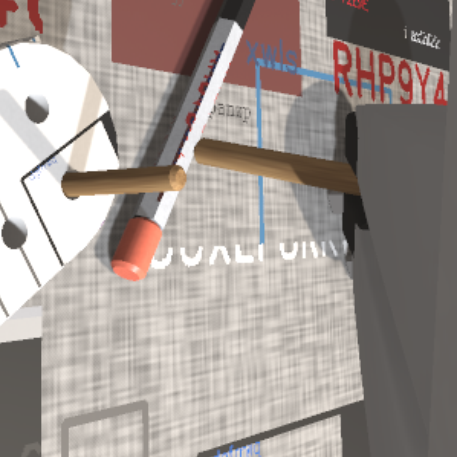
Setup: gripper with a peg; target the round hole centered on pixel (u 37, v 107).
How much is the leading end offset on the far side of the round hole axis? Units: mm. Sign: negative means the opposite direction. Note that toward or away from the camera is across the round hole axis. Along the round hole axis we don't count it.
6.8

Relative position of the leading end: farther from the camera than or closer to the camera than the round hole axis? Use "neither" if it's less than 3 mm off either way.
farther

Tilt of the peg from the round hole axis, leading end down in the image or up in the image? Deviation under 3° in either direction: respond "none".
up

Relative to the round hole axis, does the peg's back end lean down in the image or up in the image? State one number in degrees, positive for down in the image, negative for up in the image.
13

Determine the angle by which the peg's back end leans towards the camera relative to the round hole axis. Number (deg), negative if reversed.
-1

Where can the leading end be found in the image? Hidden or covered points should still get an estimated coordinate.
x=198, y=150

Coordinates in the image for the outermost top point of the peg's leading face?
x=199, y=141

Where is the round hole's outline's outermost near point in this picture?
x=25, y=108

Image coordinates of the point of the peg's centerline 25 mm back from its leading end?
x=340, y=176

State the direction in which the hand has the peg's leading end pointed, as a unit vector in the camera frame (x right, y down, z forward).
[-0.80, -0.12, 0.58]

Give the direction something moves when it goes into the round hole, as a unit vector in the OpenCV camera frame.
[-0.79, 0.09, 0.61]

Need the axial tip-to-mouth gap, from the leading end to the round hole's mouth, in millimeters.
28.4 mm

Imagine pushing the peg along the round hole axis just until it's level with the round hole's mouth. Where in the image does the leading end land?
x=73, y=161
